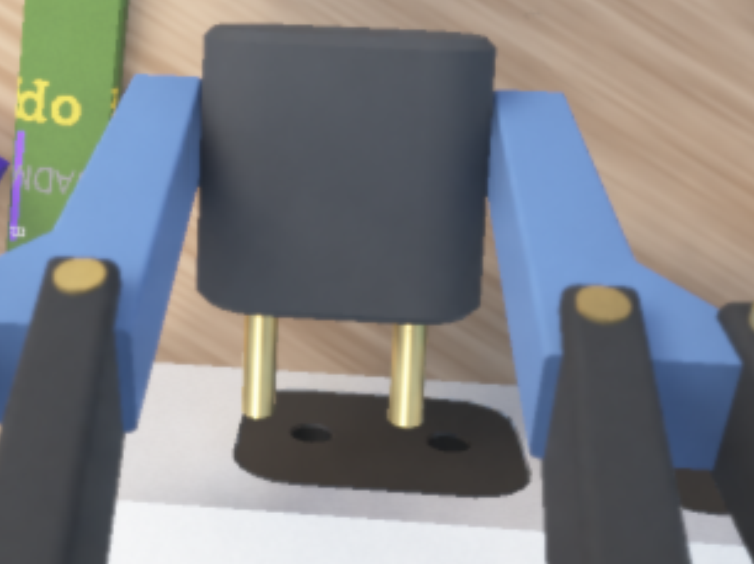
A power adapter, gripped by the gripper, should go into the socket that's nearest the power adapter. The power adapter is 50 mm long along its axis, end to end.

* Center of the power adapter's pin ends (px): x=331, y=418
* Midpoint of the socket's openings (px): x=379, y=437
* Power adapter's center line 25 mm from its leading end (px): x=340, y=229
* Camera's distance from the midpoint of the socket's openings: 16.3 cm
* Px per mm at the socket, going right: 7.2
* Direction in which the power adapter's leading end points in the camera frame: [-0.04, 0.99, 0.12]
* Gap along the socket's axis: 7 mm
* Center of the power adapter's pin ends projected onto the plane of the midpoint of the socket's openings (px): x=328, y=472
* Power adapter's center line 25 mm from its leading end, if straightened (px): x=340, y=229

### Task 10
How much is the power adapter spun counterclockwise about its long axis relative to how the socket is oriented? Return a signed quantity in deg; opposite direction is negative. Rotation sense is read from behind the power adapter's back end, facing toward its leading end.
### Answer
0

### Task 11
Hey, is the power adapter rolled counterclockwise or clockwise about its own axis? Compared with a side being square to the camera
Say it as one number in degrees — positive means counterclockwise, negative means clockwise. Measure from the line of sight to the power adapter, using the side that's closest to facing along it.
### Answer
0

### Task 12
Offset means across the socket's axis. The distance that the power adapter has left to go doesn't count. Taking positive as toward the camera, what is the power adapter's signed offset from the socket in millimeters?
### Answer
+12 mm

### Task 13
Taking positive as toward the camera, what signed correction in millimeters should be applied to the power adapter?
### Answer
-12 mm
